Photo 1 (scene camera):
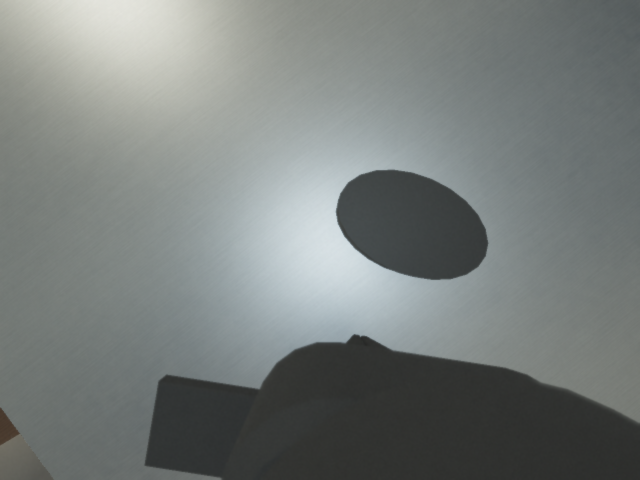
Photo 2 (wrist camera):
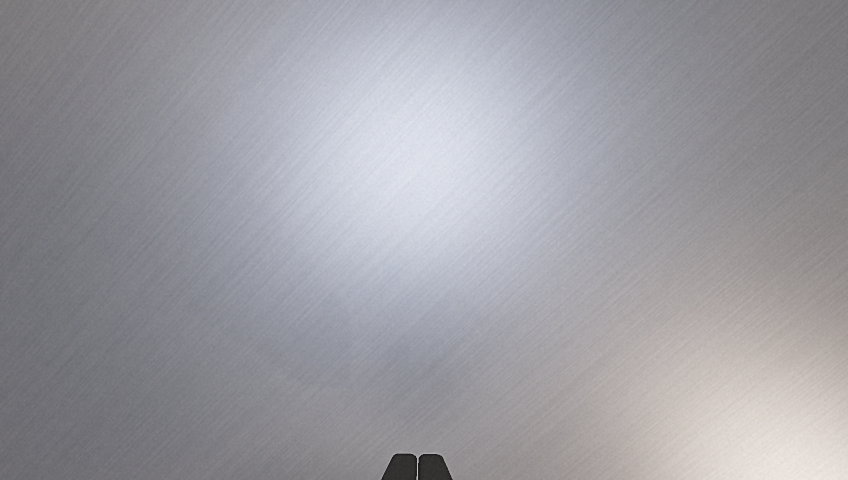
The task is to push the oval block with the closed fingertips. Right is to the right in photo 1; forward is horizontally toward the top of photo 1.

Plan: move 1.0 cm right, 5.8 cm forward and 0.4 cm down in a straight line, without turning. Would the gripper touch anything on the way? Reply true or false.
true
